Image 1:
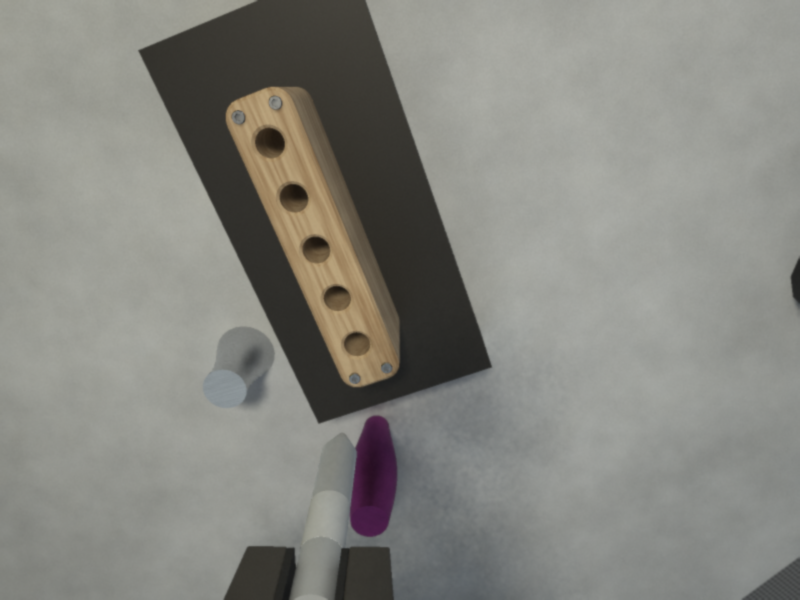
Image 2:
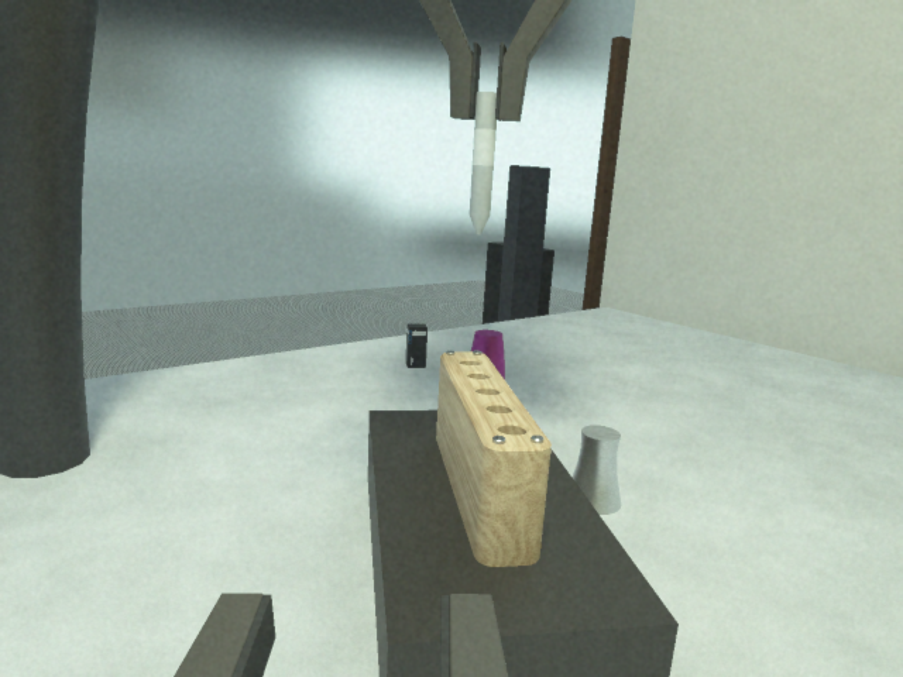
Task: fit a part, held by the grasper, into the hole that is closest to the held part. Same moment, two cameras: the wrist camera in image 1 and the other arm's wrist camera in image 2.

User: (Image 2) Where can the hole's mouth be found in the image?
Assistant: (470, 361)
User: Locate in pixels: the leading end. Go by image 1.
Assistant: (342, 436)
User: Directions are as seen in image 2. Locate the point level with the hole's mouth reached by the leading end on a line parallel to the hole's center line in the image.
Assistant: (470, 361)
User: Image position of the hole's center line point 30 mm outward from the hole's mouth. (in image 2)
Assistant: (473, 302)
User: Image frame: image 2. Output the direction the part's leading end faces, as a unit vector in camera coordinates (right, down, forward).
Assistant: [-0.05, 0.97, 0.25]
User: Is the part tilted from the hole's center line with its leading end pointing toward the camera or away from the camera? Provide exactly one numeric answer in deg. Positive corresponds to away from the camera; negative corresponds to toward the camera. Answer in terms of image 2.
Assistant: 0
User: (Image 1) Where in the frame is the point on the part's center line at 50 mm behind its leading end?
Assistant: (320, 564)
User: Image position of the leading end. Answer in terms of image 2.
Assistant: (478, 234)
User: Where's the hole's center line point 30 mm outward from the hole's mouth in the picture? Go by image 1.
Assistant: (350, 381)
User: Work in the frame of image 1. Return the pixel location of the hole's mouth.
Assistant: (356, 345)
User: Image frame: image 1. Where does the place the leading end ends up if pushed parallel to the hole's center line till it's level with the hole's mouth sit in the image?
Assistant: (357, 348)
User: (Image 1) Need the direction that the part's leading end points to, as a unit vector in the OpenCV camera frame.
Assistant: [-0.01, -0.35, 0.94]
